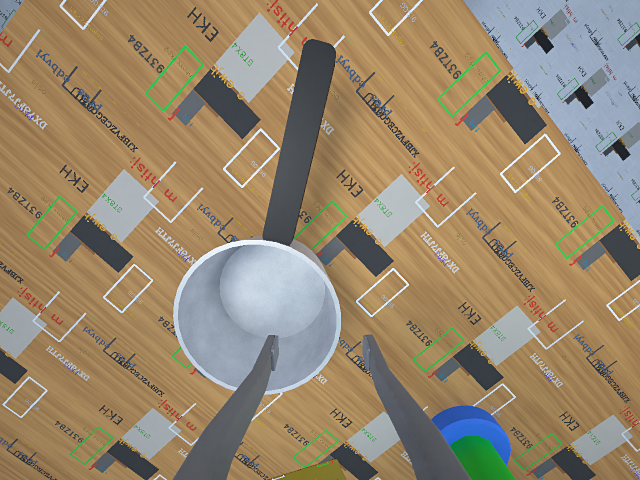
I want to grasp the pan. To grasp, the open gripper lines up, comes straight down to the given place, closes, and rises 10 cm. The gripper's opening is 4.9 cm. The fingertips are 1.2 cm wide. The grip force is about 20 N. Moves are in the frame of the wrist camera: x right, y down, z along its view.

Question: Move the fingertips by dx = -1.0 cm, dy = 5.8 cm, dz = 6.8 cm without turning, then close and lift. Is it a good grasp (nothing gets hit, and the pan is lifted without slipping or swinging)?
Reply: No

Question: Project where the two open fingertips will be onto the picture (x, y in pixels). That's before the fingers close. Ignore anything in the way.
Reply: (279, 381) and (337, 380)

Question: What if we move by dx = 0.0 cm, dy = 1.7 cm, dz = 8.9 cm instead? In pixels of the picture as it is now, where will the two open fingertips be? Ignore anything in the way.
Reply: (293, 324) and (346, 324)

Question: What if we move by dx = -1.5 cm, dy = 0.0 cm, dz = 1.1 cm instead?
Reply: (257, 337) and (336, 337)

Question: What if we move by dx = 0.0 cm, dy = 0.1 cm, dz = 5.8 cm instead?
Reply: (290, 316) and (350, 316)

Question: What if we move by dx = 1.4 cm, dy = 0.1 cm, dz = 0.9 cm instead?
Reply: (304, 340) and (383, 340)
